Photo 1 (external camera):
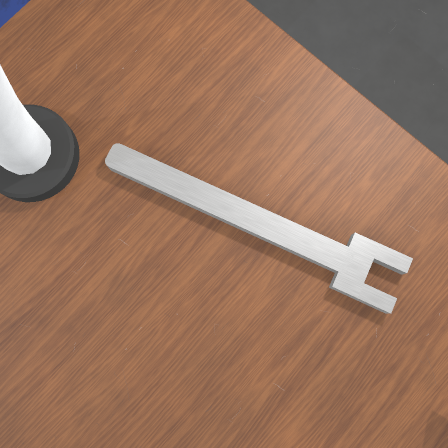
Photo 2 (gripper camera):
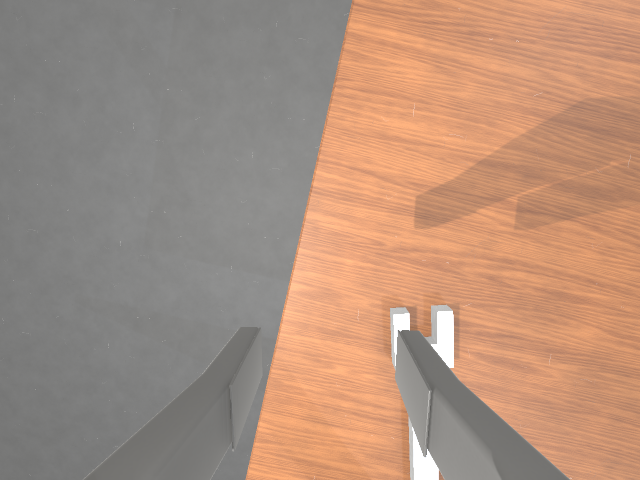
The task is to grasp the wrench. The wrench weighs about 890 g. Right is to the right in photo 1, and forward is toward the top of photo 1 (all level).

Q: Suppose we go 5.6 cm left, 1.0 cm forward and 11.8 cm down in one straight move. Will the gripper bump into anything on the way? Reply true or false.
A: false
